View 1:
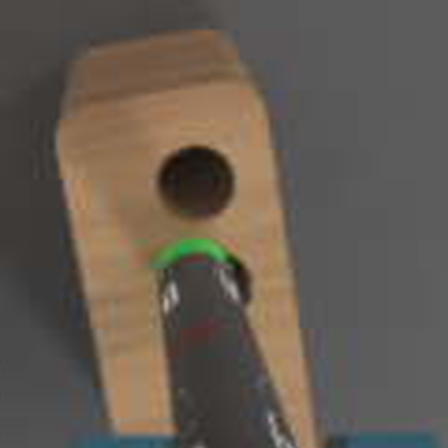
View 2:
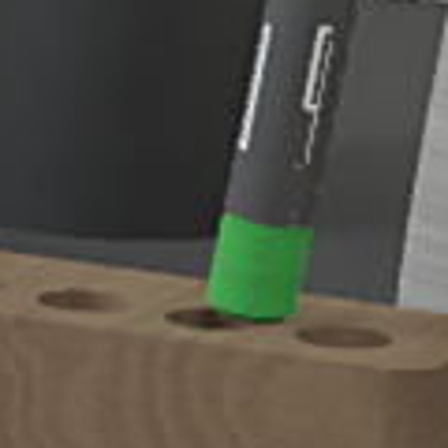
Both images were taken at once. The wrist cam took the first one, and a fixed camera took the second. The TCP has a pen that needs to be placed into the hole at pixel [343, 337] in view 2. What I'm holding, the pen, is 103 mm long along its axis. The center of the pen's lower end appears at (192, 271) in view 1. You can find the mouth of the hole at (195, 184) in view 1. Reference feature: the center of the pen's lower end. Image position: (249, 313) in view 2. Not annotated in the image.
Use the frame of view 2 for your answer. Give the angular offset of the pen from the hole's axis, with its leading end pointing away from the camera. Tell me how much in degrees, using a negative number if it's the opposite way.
3
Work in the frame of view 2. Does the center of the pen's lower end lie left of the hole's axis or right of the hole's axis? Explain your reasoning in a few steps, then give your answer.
Leading end at (249, 313), hole at (343, 337)
Gap along the axis ≈ 0.6 mm
Pushed straight in, it lands at (248, 318)
Its miss has a component of 96.2 px left
Scale that way ≈ 9.82 px/mm
Offset = 96.2 / 9.82 = 9.8 mm
Final answer: left
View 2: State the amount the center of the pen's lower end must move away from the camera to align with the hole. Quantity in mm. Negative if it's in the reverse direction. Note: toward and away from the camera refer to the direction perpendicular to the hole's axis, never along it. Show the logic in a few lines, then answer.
View 2: leading end at (249, 313), hole at (343, 337)
View 1: leading end at (192, 271), hole at (195, 184)
Let g be the gap along the axis, d the offset away from view 2's camera, and s the offset to the right in view 2
s ≈ -9.8 mm
In view 2 it looks 1.8 mm out along the axis: 0.97 g + 0.23 d = 1.8
In view 1 it looks -2.8 mm across the axis (right is positive): -0.96 d - 0.28 s = -2.8
Solving: g = 0.5 mm, d = 5.8 mm
Final answer: -5.8
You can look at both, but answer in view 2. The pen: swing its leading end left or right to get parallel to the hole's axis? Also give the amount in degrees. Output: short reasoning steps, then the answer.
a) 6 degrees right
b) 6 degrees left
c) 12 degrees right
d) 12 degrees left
Leading end at (249, 313)
30 mm back along its center line: (308, 27)
If it were straight, that would be at (279, 21)
The difference has a component of 28.9 px right
At about 9.75 px/mm, that's 28.9 / 9.75 = 3.0 mm
Its rear end leans asin(3.0 / 30) = 6° that way, so its leading end points left
Final answer: a
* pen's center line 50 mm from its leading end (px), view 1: (218, 380)
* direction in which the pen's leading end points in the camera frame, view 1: [0.00, -0.21, 0.98]
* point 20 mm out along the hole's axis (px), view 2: (363, 140)
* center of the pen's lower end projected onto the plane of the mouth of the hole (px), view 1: (192, 270)
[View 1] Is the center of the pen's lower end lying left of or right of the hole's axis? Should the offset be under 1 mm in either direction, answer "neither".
left
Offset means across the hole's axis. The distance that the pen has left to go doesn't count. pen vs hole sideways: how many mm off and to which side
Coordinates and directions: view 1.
2.5 mm, left
